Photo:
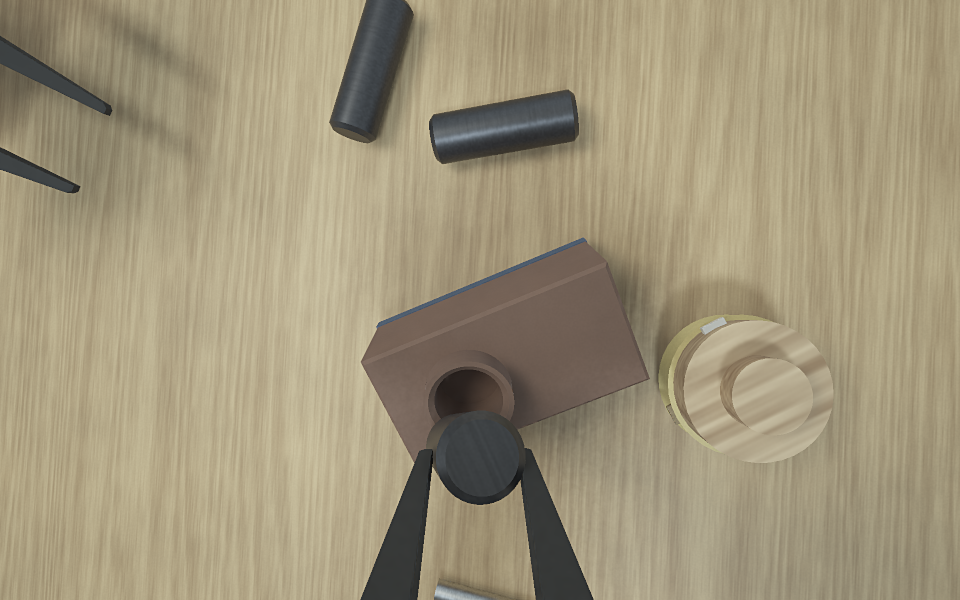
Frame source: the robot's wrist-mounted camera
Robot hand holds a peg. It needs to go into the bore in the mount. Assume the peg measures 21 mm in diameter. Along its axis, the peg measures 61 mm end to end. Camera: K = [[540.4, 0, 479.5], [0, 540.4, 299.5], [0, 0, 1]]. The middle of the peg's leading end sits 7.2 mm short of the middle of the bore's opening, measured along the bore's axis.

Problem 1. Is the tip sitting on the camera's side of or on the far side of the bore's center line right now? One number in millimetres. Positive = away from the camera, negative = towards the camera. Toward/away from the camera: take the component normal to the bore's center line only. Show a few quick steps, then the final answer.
Tip at (457, 445), bore at (468, 403)
Gap along the axis ≈ 7.2 mm
Pushed straight in, it lands at (457, 434)
Its miss has a component of 30.9 px away from the camera
Scale that way ≈ 2.59 px/mm
Offset = 30.9 / 2.59 = 11.9 mm
Final answer: 11.9

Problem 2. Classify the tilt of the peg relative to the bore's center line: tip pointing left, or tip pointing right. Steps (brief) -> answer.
Tip at (457, 445)
50 mm back along its center line: (476, 454)
If it were straight, that would be at (451, 556)
The difference has a component of 21.2 px right
At about 4.05 px/mm, that's 21.2 / 4.05 = 5.2 mm
Its rear end leans asin(5.2 / 50) = 6° that way, so its tip points left
Final answer: Left

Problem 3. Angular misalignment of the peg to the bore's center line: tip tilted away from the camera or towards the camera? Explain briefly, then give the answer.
Tip at (457, 445)
50 mm back along its center line: (476, 454)
If it were straight, that would be at (451, 556)
The difference has a component of 84.3 px towards the camera
At about 3.43 px/mm, that's 84.3 / 3.43 = 24.6 mm
Its rear end leans asin(24.6 / 50) = 29° that way, so its tip points away from the camera
Final answer: Away
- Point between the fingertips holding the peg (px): (475, 454)
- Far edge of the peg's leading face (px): (457, 471)
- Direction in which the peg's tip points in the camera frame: [-0.13, 0.22, 0.97]
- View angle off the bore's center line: 28°
